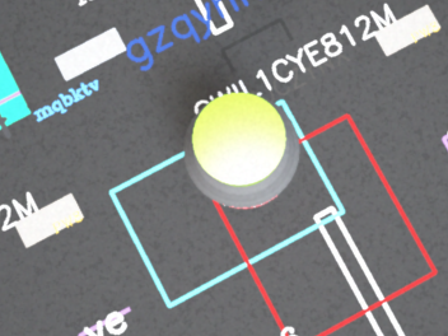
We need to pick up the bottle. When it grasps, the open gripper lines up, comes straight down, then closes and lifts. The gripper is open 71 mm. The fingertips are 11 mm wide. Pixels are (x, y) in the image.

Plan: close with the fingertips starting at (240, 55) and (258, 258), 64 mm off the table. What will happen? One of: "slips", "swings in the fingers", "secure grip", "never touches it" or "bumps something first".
secure grip
